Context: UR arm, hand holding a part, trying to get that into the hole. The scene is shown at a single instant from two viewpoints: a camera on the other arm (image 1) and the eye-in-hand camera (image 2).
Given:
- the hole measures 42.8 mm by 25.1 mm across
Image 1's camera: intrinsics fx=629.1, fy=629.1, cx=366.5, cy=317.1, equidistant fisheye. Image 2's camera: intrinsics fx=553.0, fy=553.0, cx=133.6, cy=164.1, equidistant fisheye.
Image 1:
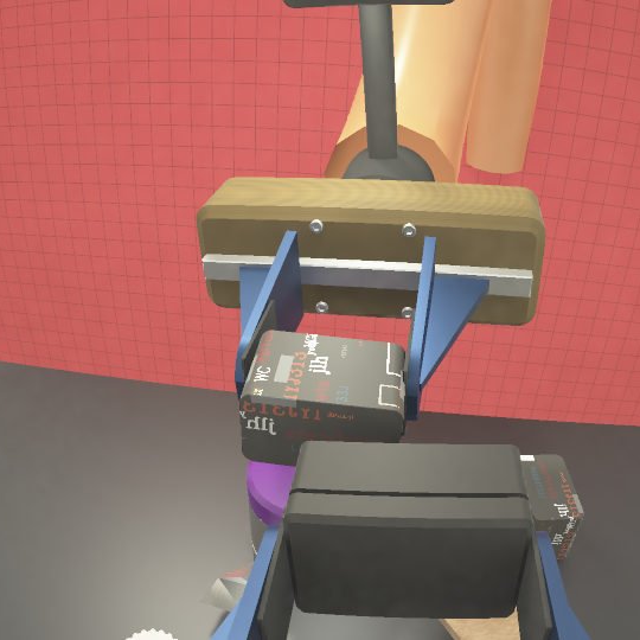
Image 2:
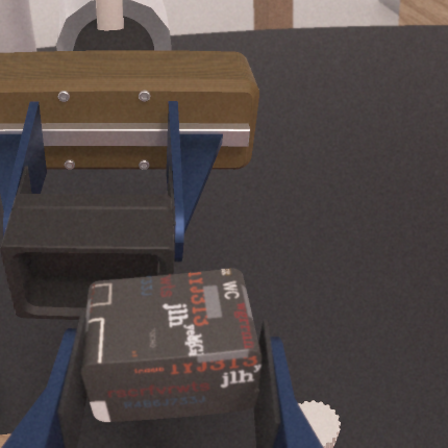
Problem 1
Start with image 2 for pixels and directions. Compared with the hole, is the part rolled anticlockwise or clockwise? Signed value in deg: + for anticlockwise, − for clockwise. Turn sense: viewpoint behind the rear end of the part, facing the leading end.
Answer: 6
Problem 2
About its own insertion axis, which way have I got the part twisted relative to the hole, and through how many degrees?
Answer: Counterclockwise, through 6 degrees.
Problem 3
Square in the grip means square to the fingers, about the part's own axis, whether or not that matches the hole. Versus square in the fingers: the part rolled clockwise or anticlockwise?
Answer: anticlockwise
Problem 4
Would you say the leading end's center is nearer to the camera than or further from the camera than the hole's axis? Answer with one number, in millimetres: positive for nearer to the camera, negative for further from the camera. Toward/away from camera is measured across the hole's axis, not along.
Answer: 7.6
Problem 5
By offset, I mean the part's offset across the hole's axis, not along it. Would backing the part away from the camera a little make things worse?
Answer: No
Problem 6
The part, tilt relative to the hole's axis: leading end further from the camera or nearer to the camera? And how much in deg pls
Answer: further, 6°
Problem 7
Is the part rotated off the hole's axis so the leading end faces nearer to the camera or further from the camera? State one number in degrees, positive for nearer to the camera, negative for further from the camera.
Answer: -6
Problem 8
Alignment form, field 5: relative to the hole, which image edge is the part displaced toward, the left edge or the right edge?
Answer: Right edge
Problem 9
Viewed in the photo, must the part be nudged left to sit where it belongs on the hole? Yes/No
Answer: Yes
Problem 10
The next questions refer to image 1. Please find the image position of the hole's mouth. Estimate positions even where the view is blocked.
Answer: (408, 495)
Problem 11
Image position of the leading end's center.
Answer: (319, 437)
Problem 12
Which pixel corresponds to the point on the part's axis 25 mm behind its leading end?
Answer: (329, 379)
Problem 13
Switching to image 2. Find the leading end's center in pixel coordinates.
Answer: (168, 307)
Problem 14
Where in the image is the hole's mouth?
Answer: (89, 286)
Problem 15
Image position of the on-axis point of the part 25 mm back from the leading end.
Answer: (172, 376)
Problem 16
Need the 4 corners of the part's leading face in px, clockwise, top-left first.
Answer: (86, 281), (243, 266), (242, 329), (100, 342)
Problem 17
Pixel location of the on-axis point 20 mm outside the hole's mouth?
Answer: (84, 338)
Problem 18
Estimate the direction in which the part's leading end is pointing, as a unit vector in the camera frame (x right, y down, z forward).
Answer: [0.00, -0.49, 0.87]
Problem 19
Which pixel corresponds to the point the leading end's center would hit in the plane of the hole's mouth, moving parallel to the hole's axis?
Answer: (167, 272)
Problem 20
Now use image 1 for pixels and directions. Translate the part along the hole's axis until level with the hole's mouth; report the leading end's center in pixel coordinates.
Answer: (311, 472)
